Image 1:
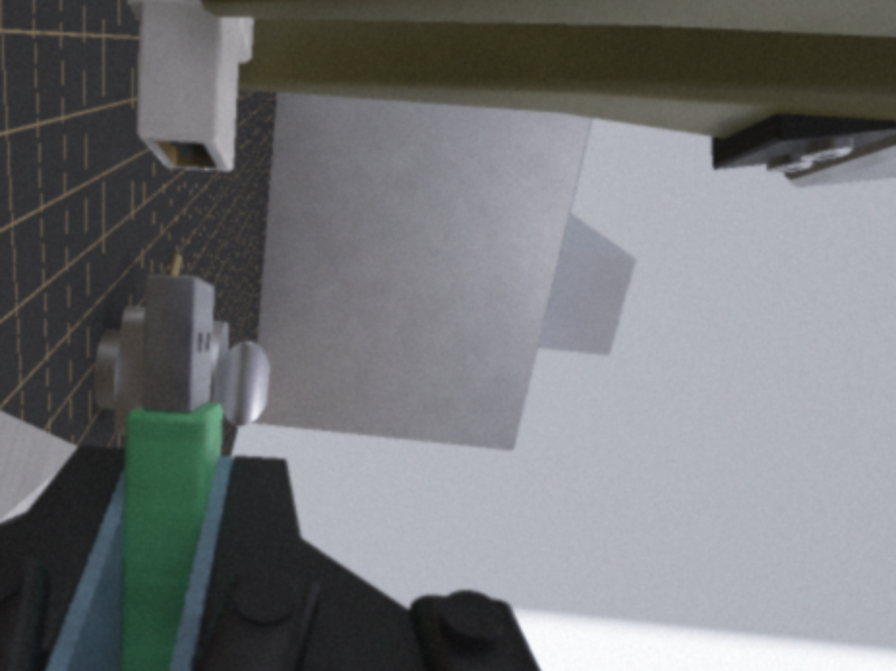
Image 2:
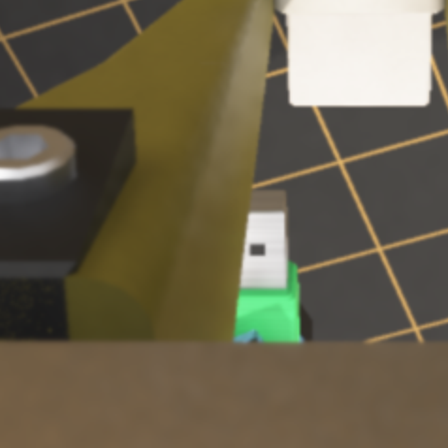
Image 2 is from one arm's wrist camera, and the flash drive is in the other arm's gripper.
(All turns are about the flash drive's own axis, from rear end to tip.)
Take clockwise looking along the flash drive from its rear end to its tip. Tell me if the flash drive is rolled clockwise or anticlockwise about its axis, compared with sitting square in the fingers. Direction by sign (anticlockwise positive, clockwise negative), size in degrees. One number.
0
